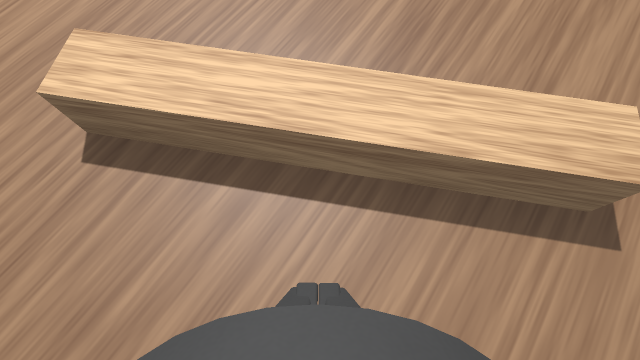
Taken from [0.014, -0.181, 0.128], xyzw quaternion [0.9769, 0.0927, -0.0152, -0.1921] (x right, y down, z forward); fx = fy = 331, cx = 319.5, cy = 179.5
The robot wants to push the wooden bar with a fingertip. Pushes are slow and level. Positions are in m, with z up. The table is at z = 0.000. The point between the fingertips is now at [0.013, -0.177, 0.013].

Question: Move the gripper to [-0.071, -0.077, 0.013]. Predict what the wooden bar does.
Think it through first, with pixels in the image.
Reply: The push goes from [318, 301] to [178, 35].
In the image, it goes mostly up.
The center of mass is at [333, 120].
The push's line passes left of the center of mass.
Pushing up, left of the center of mass, turns it clockwise.
Answer: It slides, and turns clockwise by about 25° (seen from above).

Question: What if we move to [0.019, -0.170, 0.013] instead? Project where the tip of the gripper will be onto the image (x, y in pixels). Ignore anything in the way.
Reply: [337, 280]
